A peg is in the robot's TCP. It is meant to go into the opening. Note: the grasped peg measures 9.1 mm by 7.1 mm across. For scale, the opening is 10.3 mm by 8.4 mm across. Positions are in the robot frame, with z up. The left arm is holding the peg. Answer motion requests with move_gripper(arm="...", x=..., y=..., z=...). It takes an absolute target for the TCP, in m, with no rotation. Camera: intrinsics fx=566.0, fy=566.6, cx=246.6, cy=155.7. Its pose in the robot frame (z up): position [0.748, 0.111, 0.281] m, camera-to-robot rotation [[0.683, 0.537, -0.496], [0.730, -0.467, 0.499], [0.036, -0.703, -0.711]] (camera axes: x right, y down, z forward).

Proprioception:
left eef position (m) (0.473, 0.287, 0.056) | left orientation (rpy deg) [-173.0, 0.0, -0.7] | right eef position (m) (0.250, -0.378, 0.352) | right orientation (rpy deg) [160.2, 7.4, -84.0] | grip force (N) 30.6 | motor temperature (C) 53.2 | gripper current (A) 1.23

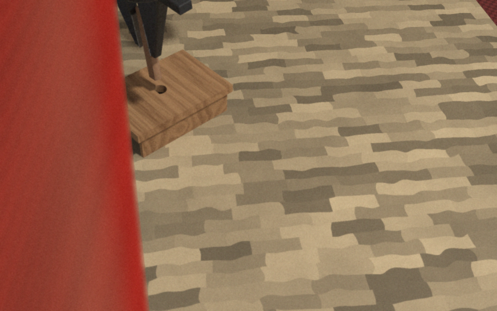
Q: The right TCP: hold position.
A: move_gripper(arm="right", x=0.250, y=-0.378, z=0.352)
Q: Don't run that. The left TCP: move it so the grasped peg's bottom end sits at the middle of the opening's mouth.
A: move_gripper(arm="left", x=0.473, y=0.290, z=0.044)
